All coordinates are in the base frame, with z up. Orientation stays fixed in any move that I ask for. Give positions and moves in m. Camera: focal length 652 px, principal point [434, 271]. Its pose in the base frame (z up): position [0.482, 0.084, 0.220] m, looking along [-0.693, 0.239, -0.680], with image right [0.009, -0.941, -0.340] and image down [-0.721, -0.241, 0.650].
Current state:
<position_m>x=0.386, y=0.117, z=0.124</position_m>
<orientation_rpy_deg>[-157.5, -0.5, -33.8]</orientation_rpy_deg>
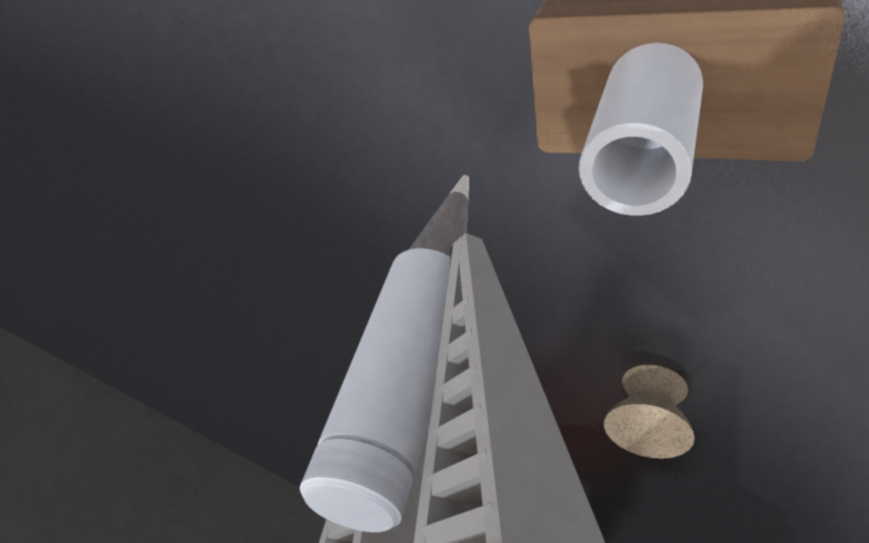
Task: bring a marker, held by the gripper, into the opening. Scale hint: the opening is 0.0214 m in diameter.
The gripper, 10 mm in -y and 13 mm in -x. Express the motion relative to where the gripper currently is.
x=-0.013, y=-0.010, z=0.000
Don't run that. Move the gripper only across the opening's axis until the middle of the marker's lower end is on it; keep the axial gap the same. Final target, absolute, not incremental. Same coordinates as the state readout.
x=0.381, y=0.078, z=0.124
